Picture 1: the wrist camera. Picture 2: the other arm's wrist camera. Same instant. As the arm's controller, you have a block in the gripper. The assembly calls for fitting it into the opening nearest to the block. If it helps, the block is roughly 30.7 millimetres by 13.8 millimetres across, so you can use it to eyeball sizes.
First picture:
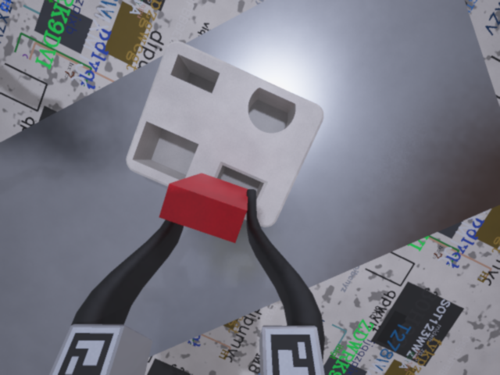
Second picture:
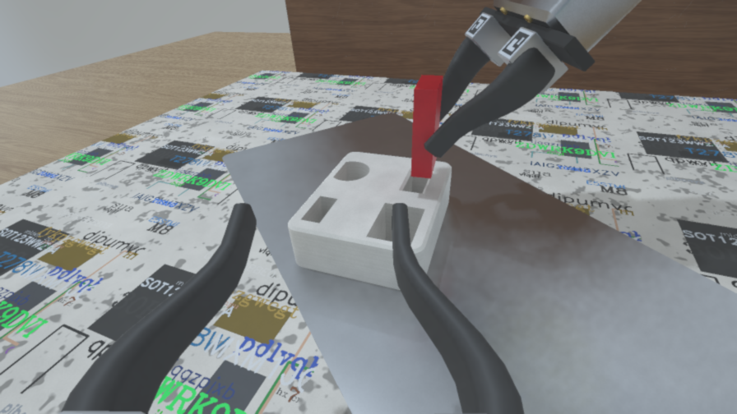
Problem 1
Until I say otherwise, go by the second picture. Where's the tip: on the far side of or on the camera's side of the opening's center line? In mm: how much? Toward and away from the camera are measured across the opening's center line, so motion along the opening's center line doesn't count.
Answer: Camera's side, 9.6 mm
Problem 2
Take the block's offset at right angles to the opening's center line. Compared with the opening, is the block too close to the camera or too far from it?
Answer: Too close
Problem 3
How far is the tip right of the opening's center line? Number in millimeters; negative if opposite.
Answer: +4.9
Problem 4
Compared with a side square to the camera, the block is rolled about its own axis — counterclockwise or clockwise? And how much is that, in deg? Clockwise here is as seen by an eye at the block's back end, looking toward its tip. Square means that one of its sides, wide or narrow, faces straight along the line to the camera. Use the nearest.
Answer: Clockwise, 7°
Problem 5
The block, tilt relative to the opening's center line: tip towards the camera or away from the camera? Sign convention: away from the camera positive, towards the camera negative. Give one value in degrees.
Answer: 0
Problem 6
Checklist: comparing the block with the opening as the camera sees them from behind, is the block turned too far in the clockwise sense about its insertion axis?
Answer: No
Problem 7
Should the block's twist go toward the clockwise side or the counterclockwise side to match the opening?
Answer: clockwise
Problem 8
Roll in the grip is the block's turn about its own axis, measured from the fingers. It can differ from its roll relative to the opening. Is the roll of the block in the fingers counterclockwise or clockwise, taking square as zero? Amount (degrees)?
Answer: Clockwise, 20°
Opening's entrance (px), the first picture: [239, 184]
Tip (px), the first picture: [221, 191]
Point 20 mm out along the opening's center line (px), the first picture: [237, 187]
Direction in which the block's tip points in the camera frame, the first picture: [0.01, -0.15, 0.99]
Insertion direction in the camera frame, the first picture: [0.01, -0.13, 0.99]
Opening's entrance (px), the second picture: [417, 179]
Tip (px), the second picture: [424, 167]
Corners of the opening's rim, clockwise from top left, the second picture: [412, 168], [431, 171], [421, 192], [401, 189]
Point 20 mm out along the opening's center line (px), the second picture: [417, 156]
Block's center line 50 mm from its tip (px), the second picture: [428, 97]
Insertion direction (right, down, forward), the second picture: [0.05, 0.82, 0.57]
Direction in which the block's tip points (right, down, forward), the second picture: [0.04, 0.82, 0.57]
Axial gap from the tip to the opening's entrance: 16.4 mm
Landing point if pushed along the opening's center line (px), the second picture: [423, 186]
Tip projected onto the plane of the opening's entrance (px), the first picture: [224, 188]
